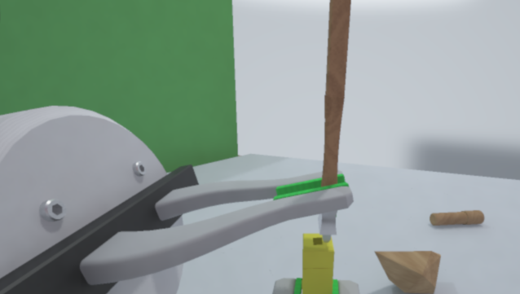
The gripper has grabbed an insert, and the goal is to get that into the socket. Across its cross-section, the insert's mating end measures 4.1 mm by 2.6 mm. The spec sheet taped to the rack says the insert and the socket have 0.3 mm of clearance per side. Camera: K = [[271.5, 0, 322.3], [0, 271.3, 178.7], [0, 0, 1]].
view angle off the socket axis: 59.2°
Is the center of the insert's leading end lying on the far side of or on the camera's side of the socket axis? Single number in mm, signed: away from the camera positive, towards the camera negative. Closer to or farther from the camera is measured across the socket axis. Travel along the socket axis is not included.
-2.6
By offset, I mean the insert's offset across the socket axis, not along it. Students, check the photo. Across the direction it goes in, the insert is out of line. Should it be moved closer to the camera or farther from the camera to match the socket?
Farther
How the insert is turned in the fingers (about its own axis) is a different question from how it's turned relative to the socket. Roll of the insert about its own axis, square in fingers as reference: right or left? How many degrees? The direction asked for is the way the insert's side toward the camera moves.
Can't tell exactly from this view: probably between 22.0° left and 15.0° right. I'd look again from closer, or from another side.
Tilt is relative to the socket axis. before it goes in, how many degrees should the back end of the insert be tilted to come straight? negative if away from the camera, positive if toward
-3.7°
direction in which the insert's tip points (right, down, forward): [-0.04, 0.93, 0.37]
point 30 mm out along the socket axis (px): [320, 154]
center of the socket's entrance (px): [317, 241]
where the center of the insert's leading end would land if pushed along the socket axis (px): [325, 245]
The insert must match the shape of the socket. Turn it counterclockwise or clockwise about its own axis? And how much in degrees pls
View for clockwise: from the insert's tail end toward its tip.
Unclear from this view: somewhere between 31.0° clockwise and 6.0° counterclockwise. A closer look or another angle would help.
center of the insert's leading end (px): [326, 240]
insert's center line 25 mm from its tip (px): [330, 168]
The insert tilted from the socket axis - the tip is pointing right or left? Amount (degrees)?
0.6° left
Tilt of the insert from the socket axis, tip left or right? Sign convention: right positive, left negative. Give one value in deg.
-0.6
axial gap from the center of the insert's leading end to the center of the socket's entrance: 1.8 mm
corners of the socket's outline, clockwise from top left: [312, 237], [322, 237], [323, 244], [313, 244]
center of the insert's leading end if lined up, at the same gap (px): [317, 236]
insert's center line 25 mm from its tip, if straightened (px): [329, 167]
